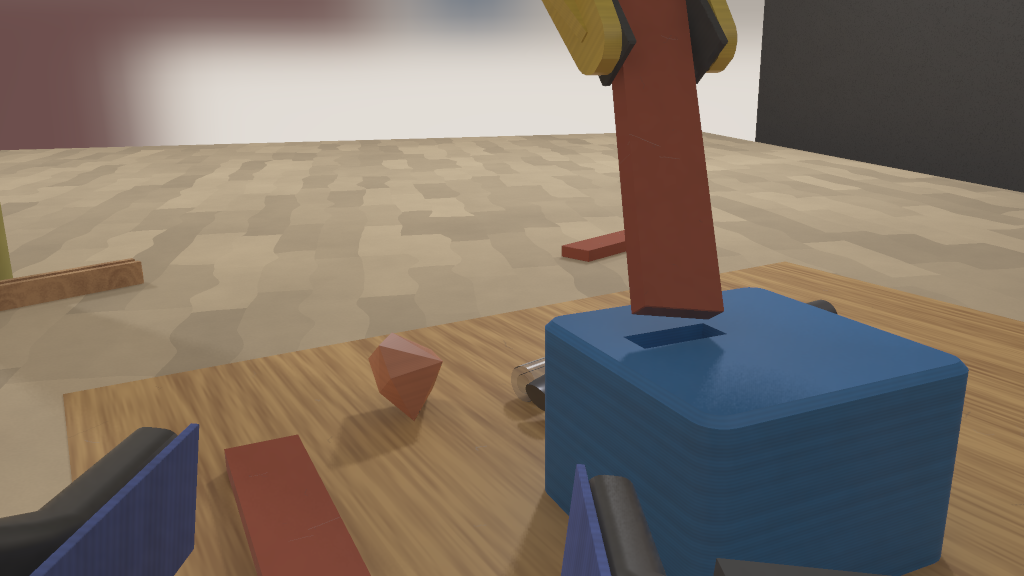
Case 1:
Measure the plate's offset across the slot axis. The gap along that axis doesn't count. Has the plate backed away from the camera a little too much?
No
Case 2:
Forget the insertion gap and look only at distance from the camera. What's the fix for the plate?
Move it away from the camera.
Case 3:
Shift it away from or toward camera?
Away
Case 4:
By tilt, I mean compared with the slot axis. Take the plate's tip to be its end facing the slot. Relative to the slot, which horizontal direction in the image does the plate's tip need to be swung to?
Left
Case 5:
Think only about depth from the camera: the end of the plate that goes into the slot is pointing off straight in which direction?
Toward the camera
